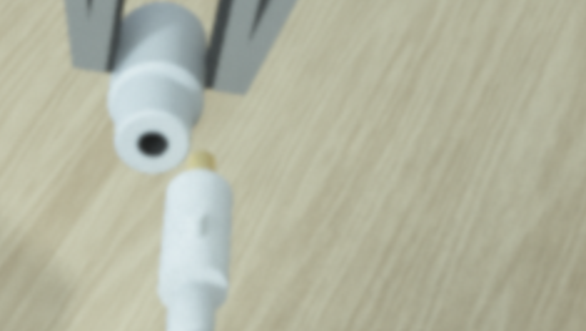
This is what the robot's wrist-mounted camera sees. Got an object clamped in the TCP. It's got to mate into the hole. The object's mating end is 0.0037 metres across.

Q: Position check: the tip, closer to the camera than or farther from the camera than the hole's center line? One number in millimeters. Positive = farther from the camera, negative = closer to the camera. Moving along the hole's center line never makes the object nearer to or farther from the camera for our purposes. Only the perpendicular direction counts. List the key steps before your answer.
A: Tip at [202, 161], hole at [152, 144]
Gap along the axis ≈ 1.1 mm
Pushed straight in, it lands at [202, 156]
Its miss has a component of 9.8 px farther from the camera
Scale that way ≈ 6.2 px/mm
Offset = 9.8 / 6.2 = 1.6 mm
=> +1.6
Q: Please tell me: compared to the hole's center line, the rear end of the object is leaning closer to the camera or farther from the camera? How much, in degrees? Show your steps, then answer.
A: Tip at [202, 161]
20 mm back along its center line: [195, 263]
If it were straight, that would be at [197, 263]
The difference has a component of 0.1 px farther from the camera
At about 6.14 px/mm, that's 0.1 / 6.14 = 0.0 mm
Its rear end leans asin(0.0 / 20) = 0° that way
=> 0°
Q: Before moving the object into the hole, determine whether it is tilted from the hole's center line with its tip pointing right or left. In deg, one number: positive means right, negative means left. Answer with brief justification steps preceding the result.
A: Tip at [202, 161]
20 mm back along its center line: [195, 263]
If it were straight, that would be at [197, 263]
The difference has a component of 2.1 px left
At about 8.14 px/mm, that's 2.1 / 8.14 = 0.3 mm
Its rear end leans asin(0.3 / 20) = 1° that way, so its tip points right
=> +1
